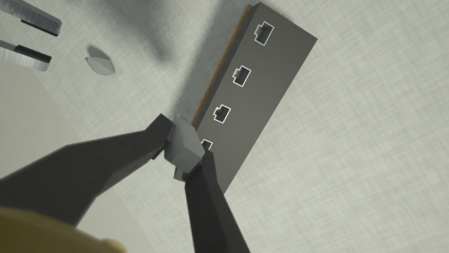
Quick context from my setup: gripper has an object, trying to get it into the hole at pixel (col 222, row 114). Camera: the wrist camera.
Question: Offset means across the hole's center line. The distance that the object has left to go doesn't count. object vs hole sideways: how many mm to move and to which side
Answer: 31.7 mm, right
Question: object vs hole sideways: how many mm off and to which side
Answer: 31.7 mm, left
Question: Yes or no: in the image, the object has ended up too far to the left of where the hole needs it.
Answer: Yes
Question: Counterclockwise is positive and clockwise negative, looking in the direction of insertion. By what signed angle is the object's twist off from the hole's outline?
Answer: -16°
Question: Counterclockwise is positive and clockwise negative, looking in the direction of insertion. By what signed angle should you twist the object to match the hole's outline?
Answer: +16°
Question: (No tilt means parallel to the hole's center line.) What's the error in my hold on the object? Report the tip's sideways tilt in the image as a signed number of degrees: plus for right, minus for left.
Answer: -9°
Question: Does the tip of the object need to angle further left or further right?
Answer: Further right
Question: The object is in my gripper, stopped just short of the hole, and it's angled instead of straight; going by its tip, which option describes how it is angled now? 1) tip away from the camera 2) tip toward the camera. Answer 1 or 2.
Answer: 1
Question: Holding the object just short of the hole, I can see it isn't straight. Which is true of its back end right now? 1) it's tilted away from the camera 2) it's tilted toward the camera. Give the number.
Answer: 2
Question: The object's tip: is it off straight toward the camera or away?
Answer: Away, by 4°.
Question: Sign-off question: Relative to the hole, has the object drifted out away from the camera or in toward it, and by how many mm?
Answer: Out away from the camera, 1.5 mm
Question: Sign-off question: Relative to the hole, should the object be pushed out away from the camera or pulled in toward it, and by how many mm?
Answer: In toward the camera, 1.5 mm
